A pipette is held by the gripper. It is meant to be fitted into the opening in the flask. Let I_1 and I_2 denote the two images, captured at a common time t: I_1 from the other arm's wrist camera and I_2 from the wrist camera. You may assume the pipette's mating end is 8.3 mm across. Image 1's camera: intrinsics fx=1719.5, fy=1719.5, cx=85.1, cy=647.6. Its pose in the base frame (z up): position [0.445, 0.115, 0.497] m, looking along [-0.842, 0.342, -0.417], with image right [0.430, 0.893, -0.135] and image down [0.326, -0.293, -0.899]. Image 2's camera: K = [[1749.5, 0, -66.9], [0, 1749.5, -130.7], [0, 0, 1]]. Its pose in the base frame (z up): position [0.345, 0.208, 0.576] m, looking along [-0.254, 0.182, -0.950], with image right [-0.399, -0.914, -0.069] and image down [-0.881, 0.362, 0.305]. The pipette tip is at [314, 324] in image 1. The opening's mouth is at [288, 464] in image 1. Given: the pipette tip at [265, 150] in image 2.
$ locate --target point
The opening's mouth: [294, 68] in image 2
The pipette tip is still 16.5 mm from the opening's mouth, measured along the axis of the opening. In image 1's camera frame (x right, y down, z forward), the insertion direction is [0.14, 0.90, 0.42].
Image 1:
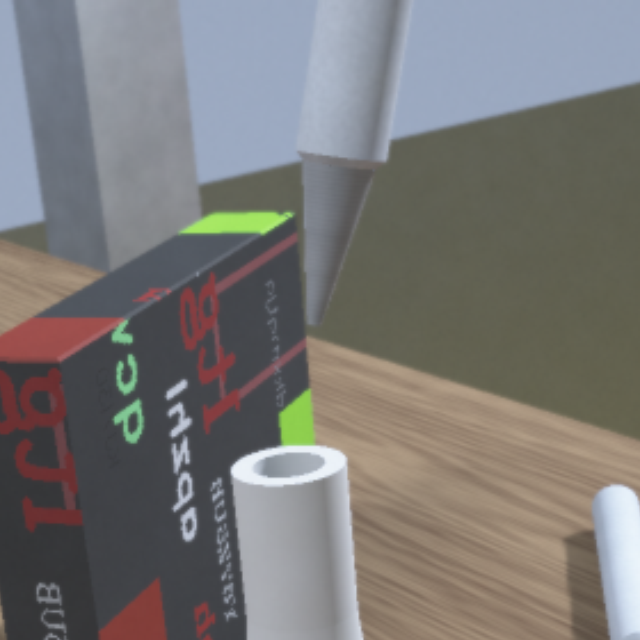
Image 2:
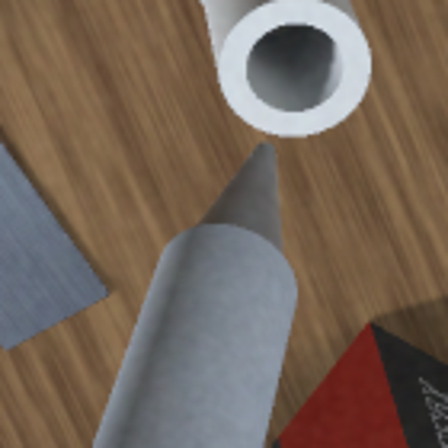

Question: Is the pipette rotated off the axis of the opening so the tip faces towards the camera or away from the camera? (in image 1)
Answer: Towards
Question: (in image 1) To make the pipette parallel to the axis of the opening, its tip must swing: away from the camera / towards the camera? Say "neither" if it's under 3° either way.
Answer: Away
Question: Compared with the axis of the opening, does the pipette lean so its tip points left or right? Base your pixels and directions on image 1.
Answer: Left
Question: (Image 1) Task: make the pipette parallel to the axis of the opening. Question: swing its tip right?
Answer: Yes
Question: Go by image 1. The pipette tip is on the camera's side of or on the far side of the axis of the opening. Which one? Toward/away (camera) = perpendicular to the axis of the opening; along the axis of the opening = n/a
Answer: Far side
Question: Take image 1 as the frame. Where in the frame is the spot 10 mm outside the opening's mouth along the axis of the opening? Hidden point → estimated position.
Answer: [281, 384]
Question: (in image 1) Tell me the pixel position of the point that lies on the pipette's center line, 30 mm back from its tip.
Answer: [357, 51]
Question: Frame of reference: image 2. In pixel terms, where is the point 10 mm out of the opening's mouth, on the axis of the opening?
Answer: [309, 116]
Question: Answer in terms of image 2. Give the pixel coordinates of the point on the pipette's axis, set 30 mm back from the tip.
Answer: [198, 378]
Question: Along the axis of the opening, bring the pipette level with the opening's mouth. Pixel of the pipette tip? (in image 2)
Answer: [245, 67]
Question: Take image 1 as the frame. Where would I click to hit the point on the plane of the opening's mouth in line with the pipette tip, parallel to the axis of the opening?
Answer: [325, 459]
